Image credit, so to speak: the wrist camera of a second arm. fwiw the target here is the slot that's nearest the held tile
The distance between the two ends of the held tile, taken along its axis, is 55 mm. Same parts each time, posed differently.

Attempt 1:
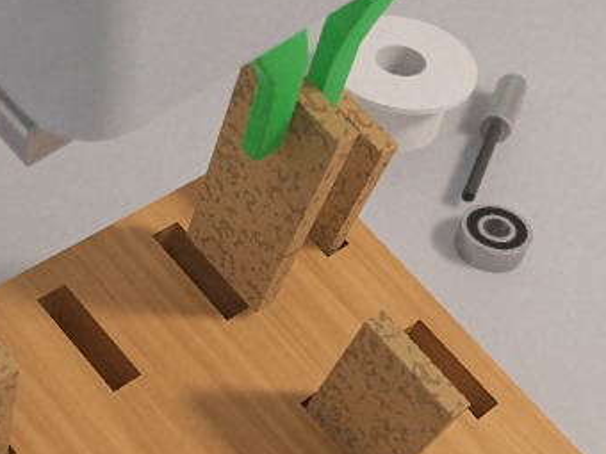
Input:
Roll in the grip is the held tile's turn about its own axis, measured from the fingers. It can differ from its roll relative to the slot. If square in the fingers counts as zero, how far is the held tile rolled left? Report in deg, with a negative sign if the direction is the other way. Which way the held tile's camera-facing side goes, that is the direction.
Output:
0
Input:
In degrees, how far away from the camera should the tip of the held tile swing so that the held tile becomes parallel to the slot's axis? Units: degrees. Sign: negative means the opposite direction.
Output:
-2
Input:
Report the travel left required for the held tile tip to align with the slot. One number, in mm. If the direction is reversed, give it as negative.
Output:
5

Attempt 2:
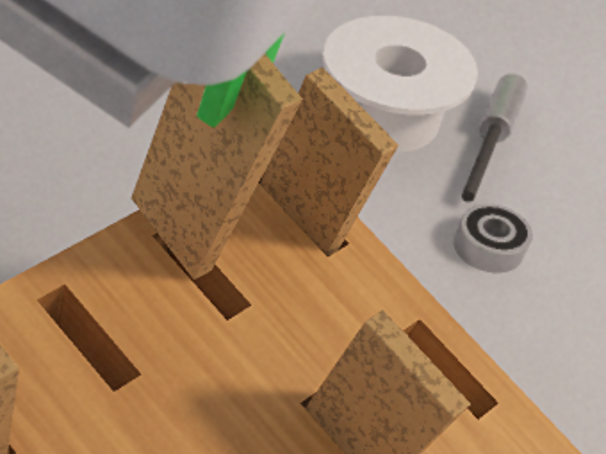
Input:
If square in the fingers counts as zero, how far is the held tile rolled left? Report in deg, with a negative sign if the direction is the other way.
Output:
18
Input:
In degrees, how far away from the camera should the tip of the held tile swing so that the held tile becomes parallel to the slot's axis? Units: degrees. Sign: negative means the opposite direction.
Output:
-1
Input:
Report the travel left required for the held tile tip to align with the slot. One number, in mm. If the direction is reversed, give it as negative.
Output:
-9
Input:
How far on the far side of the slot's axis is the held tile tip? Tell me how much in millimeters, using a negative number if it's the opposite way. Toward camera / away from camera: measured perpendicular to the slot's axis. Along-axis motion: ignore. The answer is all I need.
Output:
5

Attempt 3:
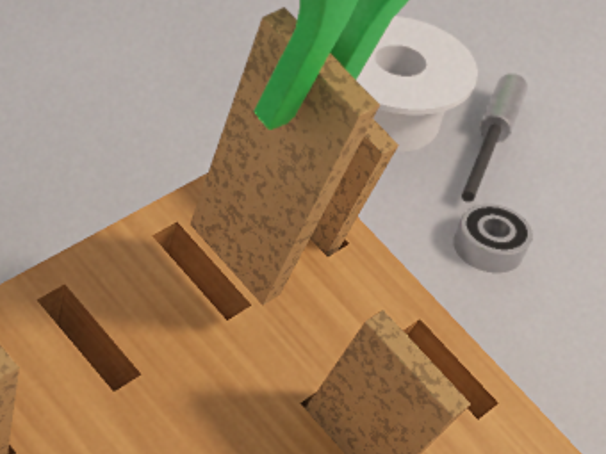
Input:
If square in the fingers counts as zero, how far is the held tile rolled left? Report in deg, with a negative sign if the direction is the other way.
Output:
0
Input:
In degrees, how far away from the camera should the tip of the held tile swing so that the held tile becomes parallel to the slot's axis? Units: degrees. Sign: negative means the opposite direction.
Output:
0
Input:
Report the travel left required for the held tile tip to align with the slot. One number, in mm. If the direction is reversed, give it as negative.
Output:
6
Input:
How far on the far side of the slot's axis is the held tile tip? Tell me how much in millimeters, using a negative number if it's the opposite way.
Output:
-3

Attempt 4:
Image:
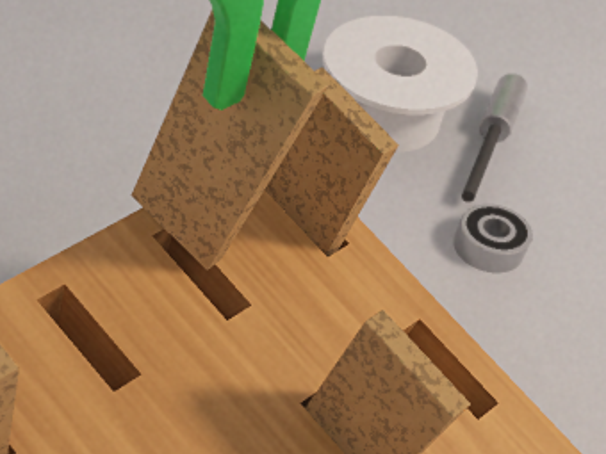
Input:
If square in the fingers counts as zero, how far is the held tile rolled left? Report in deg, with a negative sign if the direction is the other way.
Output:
-12
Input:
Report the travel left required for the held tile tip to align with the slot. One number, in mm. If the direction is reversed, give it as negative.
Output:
-8
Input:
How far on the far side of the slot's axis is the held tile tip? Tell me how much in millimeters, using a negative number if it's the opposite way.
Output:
6
